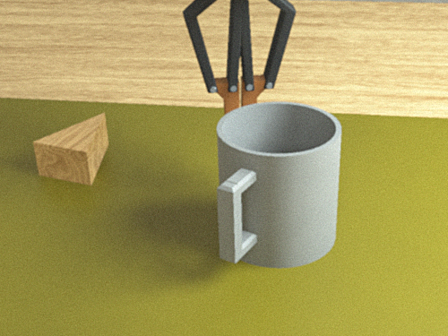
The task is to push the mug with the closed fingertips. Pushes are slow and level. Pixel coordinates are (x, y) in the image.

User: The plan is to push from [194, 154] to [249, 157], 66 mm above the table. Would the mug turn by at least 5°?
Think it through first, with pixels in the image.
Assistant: In the image, it goes mostly right.
The center of mass is at [274, 195]. Projected to the push's height, it's at [274, 158].
The push's line passes through the center of mass.
Pushing right, through the center of mass, slides it with almost no turn.
Answer: No.
